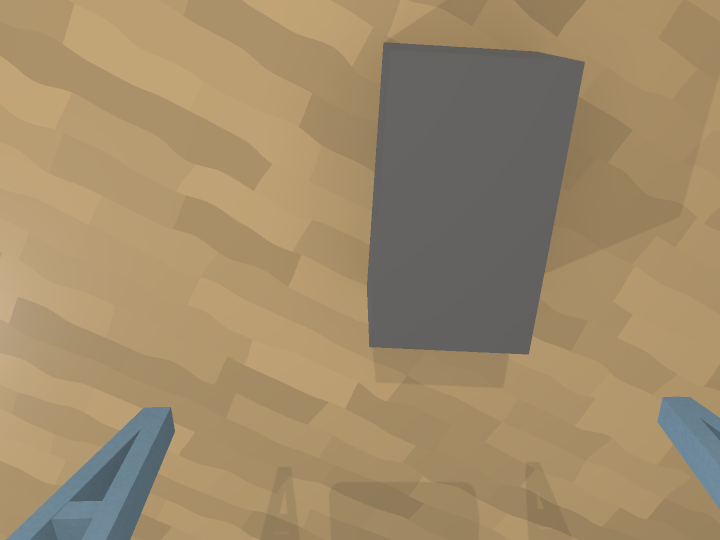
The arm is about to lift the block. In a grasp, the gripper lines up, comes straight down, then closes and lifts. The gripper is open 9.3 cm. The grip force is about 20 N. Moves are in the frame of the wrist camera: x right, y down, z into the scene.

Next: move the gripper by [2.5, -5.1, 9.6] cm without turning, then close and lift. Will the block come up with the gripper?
Yes
